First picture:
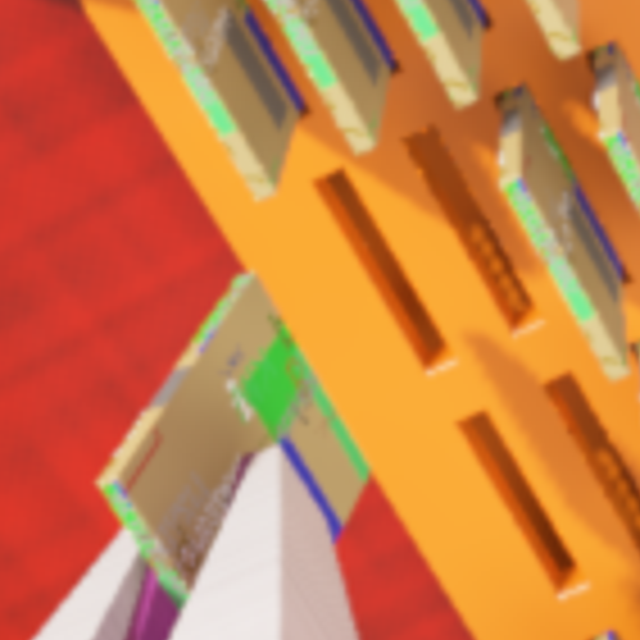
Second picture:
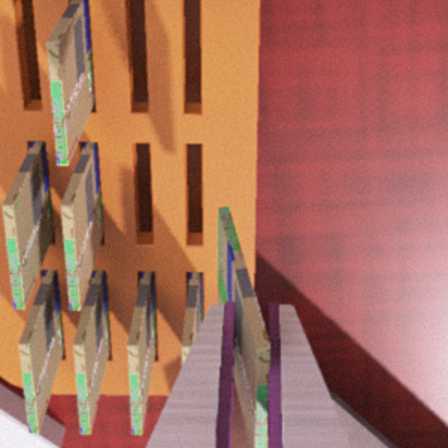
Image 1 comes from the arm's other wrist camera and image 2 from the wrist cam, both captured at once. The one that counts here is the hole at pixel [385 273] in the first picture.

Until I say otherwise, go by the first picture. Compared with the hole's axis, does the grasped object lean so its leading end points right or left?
right

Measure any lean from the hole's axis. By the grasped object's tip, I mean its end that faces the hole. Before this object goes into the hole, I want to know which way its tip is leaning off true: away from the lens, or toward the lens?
Toward the lens

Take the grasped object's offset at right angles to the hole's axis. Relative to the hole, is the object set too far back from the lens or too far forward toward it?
Too far back from the lens, 3.3 mm.

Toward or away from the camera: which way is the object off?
Away from the camera
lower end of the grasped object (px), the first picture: [306, 372]
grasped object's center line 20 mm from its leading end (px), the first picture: [231, 502]
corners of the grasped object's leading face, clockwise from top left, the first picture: [238, 276], [256, 269], [372, 466], [354, 471]
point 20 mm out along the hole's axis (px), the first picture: [370, 373]
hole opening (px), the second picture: [193, 196]
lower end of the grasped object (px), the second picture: [222, 256]
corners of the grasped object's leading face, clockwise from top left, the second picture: [217, 206], [228, 204], [227, 303], [217, 305]
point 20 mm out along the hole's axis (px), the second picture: [184, 264]
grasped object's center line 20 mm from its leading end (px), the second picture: [245, 342]
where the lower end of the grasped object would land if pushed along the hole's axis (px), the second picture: [226, 201]
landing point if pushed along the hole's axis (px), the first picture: [323, 290]

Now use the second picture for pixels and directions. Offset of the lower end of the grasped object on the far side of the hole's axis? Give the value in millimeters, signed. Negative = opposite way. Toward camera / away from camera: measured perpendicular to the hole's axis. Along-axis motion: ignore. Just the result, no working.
+0.5
